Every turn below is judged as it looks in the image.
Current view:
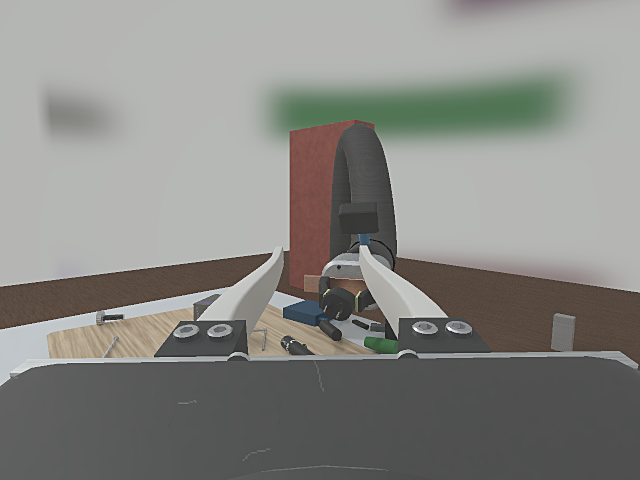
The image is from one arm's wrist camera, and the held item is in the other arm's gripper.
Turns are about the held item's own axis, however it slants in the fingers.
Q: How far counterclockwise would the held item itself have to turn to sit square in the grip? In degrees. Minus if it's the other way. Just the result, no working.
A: +22
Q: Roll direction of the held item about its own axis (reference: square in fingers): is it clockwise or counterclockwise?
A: Clockwise
